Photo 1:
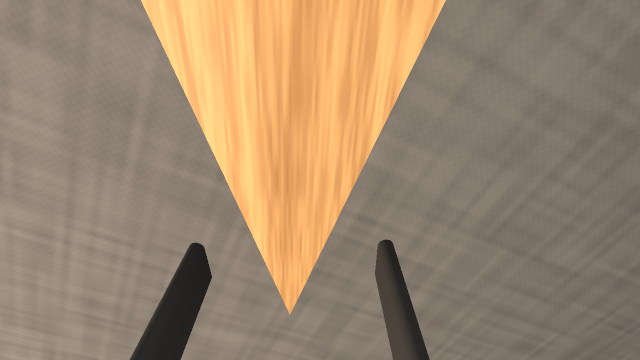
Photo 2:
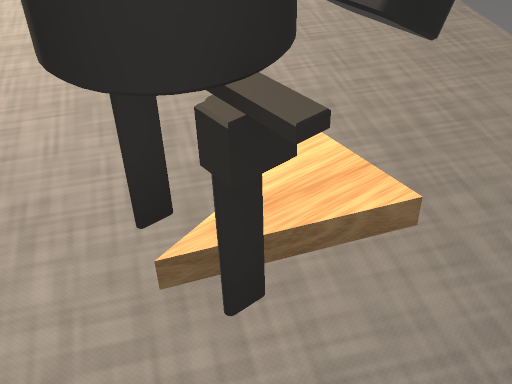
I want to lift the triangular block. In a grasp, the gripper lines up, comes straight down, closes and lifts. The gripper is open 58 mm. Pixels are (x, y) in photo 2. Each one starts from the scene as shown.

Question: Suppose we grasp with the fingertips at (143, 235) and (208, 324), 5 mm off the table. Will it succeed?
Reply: Yes

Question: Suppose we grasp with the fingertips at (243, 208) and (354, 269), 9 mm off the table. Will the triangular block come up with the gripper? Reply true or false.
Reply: false

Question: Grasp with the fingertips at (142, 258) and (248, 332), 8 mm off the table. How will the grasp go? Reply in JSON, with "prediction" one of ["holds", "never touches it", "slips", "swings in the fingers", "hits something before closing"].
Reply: {"prediction": "holds"}

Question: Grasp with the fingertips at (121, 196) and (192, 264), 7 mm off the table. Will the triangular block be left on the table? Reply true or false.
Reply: true
